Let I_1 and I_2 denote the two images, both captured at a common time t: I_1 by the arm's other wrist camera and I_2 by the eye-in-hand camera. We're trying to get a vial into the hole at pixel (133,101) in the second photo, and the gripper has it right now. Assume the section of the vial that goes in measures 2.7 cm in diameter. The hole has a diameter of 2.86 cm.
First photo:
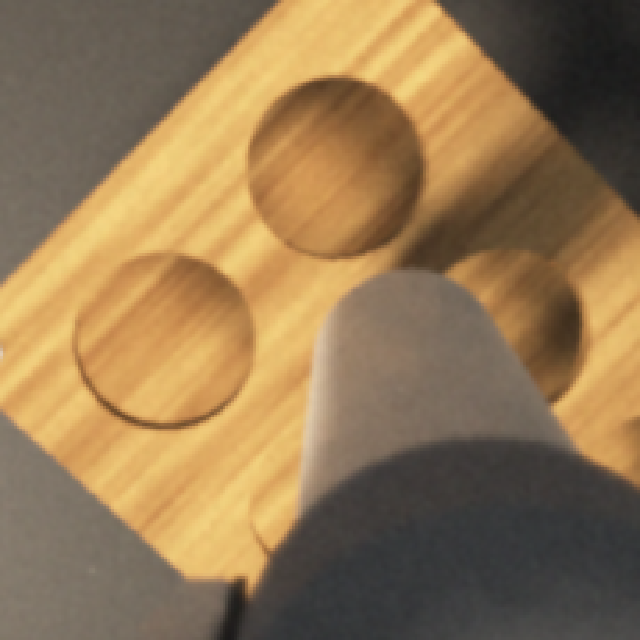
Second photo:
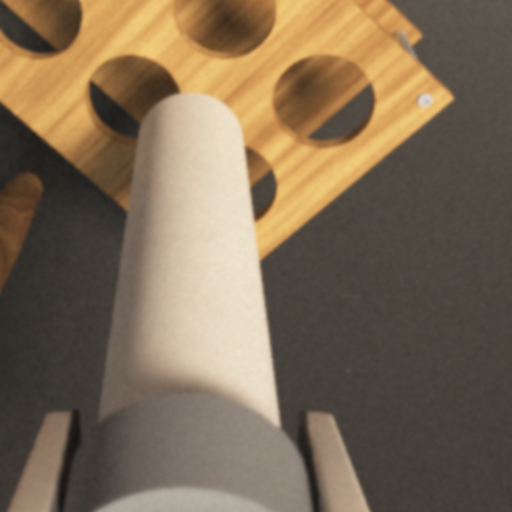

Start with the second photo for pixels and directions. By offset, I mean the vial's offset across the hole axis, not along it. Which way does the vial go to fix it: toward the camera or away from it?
Away from the camera, 5.8 mm.

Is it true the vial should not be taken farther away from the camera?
No

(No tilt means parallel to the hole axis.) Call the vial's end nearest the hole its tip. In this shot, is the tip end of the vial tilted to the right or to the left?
It's tilted to the left.

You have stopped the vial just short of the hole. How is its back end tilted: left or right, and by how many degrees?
Right, 6°

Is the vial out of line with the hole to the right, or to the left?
right
